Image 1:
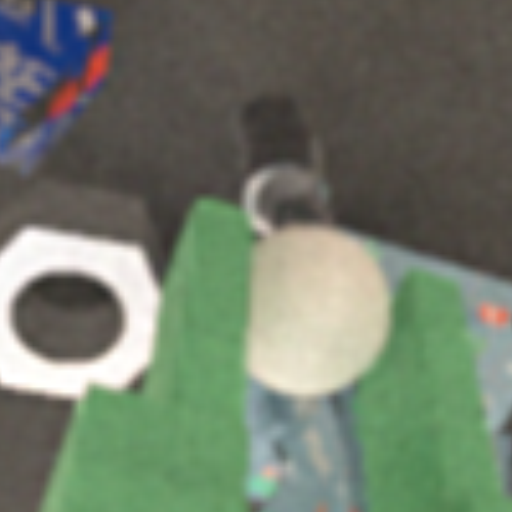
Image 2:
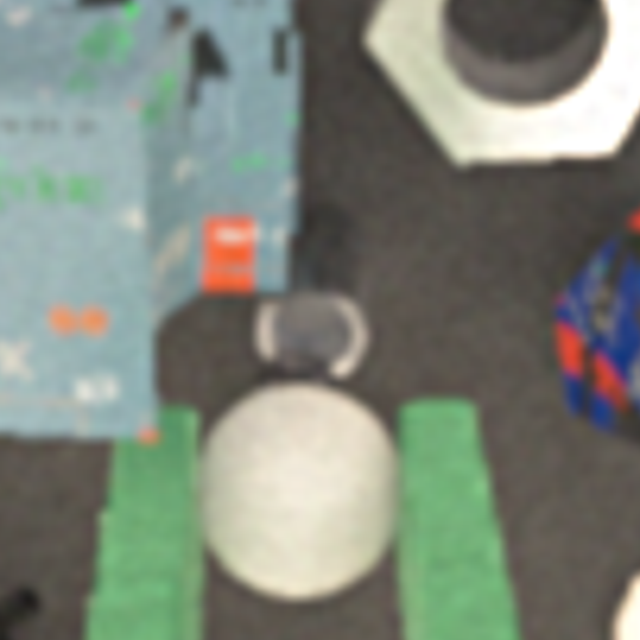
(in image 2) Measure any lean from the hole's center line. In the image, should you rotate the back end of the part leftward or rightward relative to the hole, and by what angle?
Leftward, 5°

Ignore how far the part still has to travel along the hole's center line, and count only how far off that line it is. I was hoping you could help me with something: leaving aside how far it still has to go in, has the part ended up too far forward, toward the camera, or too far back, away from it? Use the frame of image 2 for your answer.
back

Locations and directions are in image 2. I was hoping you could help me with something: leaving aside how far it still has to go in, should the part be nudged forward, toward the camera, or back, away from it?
forward

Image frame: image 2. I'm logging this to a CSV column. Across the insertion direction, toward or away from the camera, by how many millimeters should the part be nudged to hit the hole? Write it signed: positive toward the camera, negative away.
2
